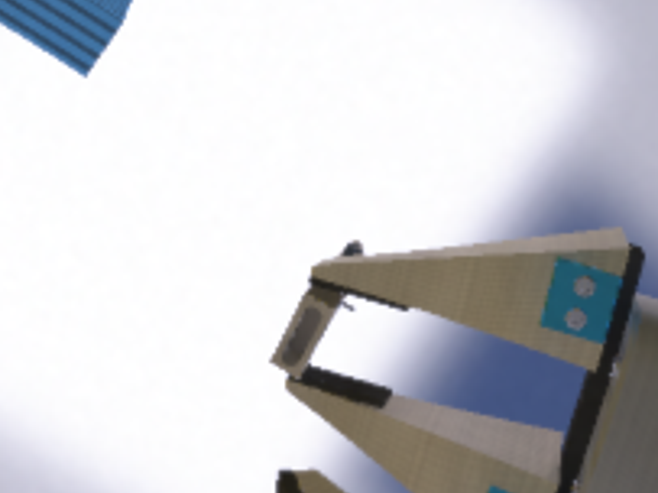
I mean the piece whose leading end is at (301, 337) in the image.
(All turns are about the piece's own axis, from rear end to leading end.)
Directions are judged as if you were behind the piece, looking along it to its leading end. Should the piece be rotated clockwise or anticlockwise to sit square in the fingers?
clockwise
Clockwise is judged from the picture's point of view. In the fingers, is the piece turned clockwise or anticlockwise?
clockwise
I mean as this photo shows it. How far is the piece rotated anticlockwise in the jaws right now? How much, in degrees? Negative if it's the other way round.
-15
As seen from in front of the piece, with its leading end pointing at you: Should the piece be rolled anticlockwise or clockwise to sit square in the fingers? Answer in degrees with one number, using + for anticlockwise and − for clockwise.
15
